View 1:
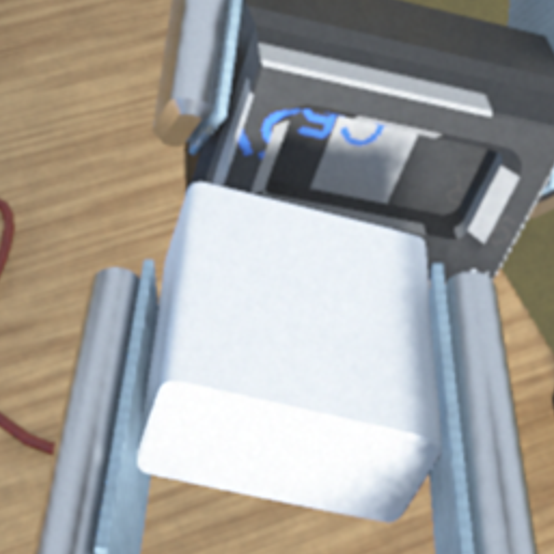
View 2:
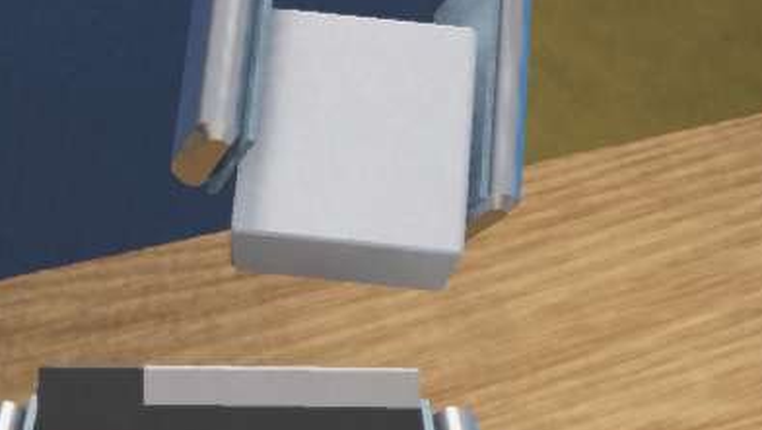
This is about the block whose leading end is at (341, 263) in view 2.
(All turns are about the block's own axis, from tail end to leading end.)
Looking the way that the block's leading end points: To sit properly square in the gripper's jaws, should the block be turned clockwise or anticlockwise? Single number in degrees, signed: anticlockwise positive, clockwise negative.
17

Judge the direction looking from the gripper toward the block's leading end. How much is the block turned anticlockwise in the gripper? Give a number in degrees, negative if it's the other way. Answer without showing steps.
-17

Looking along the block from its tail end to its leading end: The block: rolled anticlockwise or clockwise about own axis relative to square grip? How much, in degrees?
17 degrees clockwise

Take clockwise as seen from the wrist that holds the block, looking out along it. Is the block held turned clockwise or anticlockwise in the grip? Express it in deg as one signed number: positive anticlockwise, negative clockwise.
-17
